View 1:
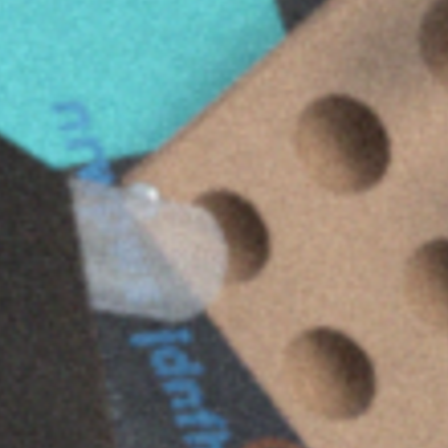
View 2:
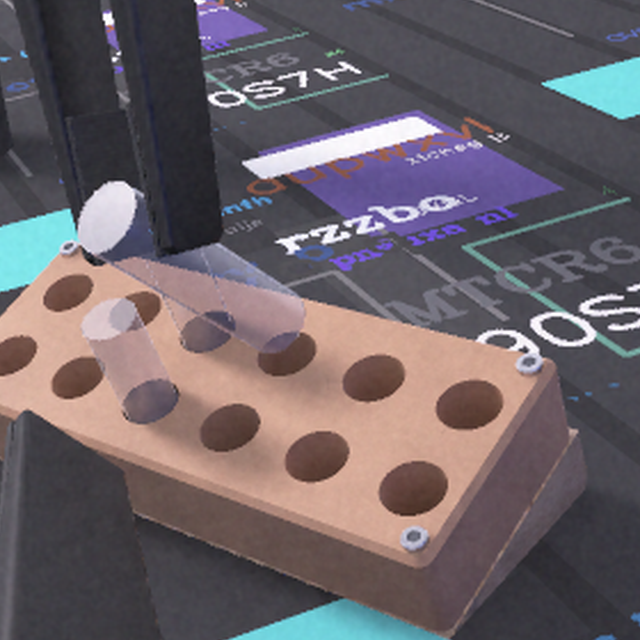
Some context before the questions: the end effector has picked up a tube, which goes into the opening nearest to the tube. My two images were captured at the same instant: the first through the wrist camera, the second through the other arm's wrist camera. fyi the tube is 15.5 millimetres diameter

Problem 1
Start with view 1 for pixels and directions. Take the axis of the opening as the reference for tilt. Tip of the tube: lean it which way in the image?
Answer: Left

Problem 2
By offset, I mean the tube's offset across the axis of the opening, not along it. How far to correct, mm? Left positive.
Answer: -2.1 mm

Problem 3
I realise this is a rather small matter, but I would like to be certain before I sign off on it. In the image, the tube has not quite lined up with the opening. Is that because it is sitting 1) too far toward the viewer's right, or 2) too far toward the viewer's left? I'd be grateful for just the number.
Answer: 2

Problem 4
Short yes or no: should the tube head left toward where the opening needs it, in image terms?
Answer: No

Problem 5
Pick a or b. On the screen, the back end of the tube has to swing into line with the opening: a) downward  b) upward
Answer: a

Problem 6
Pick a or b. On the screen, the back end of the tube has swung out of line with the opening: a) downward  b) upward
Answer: b

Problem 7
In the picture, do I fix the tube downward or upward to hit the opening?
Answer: Fix it upward in the picture.

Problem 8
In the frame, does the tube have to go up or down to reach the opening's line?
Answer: It has to go up in the frame.
